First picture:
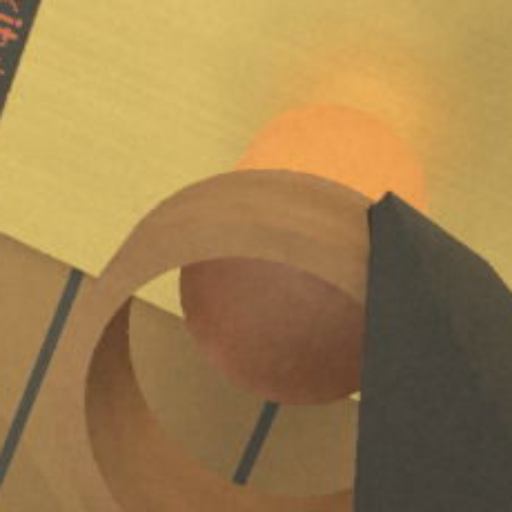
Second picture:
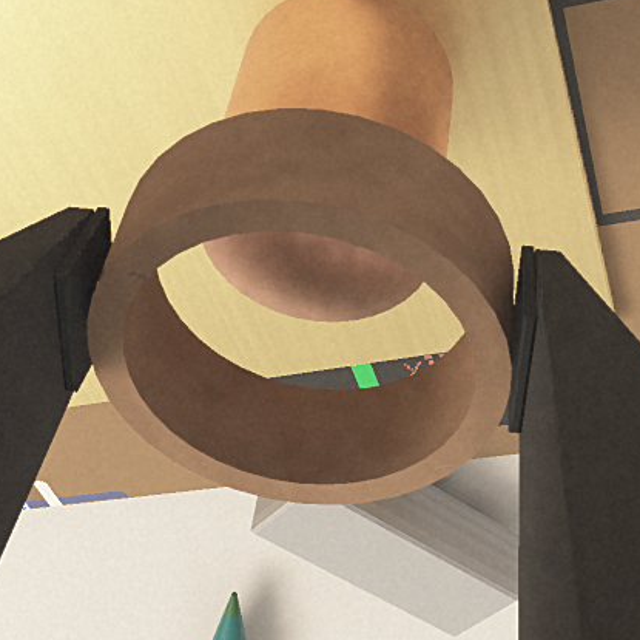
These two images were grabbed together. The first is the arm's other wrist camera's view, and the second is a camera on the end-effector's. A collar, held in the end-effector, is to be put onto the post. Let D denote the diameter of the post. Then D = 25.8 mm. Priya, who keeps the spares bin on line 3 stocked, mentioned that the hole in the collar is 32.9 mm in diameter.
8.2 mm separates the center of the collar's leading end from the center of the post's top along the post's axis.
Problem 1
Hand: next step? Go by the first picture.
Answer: It's lined up and straight, so guide it straight on.

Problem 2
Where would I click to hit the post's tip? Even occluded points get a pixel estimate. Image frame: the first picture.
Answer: (291, 296)

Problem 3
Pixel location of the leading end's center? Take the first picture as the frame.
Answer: (279, 349)

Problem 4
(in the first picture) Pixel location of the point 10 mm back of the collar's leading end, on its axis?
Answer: (260, 403)

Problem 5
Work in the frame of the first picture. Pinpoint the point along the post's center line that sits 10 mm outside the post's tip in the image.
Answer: (272, 342)

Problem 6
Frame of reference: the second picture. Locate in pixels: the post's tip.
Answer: (317, 233)

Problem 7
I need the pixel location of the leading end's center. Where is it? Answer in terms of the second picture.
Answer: (317, 275)

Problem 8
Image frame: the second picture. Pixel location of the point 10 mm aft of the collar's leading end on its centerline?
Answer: (304, 344)

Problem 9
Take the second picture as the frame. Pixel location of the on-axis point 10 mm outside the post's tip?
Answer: (304, 297)

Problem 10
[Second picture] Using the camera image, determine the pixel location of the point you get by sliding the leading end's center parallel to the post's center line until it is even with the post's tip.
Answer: (327, 224)

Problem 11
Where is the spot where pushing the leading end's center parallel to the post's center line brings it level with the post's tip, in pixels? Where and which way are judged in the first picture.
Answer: (294, 311)
